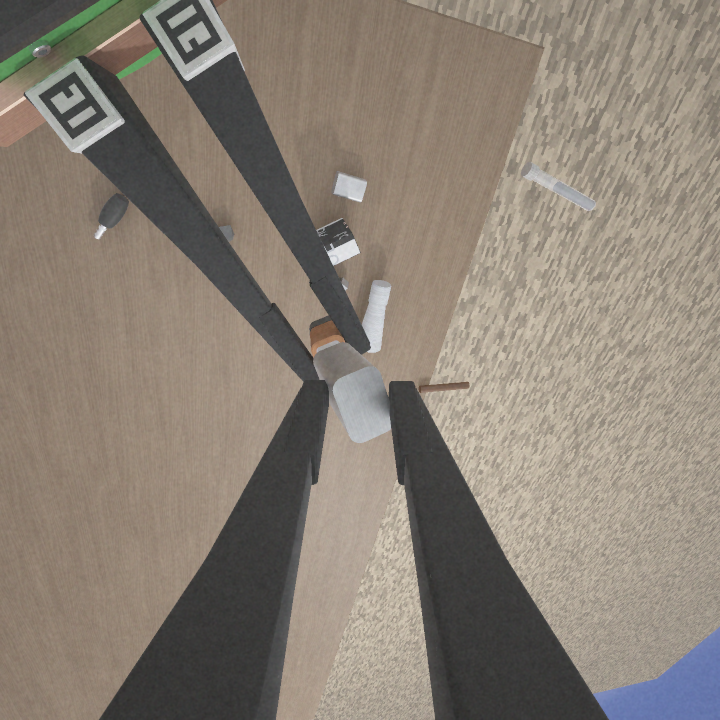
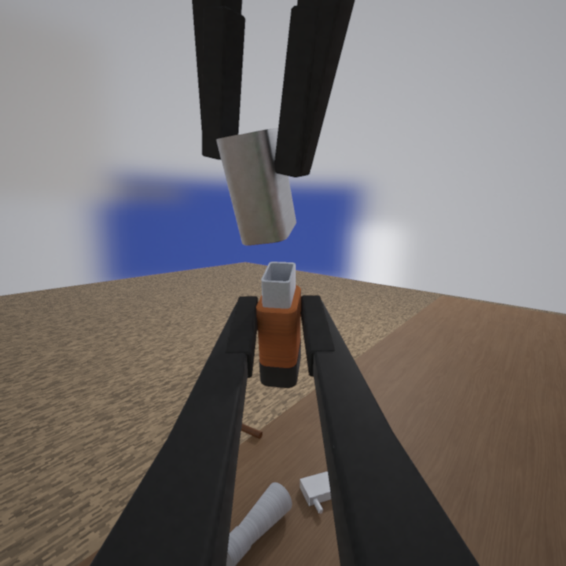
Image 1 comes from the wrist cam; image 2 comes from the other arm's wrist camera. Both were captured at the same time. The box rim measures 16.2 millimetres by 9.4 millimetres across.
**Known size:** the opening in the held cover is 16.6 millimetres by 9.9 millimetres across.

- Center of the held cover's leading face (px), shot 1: [339, 374]
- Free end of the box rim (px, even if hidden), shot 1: [336, 370]
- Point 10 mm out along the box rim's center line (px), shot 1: [338, 381]
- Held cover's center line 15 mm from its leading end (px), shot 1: [351, 389]
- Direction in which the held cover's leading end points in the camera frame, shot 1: [-0.30, -0.25, 0.92]
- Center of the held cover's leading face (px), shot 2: [270, 233]
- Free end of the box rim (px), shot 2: [279, 271]
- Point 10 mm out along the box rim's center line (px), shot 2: [278, 243]
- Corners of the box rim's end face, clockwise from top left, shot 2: [269, 261], [295, 262], [289, 282], [260, 281]
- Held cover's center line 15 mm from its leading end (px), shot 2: [260, 183]
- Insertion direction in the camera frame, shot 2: [0.01, 0.90, 0.43]
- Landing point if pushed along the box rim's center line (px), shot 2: [272, 276]
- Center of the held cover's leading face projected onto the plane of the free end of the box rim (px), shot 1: [336, 359]
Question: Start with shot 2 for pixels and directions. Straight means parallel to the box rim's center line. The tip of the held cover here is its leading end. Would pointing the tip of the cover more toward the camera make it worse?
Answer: Yes
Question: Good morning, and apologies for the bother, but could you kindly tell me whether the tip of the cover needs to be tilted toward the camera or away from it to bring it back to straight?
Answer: Away
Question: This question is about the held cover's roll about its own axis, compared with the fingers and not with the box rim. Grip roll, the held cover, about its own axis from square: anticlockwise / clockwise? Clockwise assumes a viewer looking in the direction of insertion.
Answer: Anticlockwise
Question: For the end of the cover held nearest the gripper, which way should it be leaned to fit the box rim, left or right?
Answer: right
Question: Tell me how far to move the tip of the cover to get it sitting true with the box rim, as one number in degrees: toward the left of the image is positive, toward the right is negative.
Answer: 10°
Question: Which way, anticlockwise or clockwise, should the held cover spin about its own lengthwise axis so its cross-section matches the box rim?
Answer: Anticlockwise
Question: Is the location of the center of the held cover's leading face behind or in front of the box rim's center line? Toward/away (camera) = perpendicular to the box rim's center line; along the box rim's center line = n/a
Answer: In front
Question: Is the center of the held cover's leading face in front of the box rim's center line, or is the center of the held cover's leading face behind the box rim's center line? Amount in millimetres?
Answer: In front, 3.8 mm
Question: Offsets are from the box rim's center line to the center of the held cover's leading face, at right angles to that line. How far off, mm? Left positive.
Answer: 2.3 mm
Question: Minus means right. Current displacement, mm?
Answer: 2.3 mm
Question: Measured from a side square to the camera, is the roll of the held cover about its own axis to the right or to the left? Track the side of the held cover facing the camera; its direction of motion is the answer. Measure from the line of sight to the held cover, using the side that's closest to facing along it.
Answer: Left
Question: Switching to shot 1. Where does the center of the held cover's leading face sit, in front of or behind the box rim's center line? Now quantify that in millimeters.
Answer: In front, 4.4 mm
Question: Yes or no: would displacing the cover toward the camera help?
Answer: No
